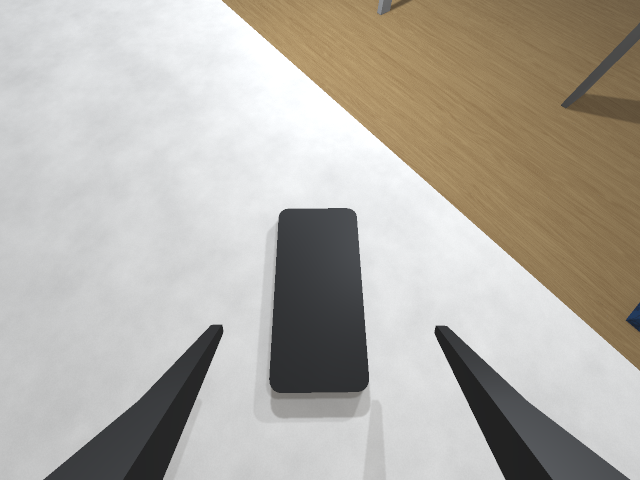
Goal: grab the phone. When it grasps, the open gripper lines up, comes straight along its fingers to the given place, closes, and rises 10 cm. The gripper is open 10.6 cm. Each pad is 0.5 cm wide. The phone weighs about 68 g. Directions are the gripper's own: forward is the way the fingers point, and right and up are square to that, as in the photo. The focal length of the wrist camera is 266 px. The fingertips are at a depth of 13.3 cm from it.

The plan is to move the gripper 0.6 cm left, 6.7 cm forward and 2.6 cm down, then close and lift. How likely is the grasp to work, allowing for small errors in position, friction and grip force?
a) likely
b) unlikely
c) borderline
b

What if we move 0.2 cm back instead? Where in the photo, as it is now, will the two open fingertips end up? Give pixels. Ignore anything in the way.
(222, 330) and (436, 331)

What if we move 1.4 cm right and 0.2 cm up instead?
(250, 324) and (463, 325)
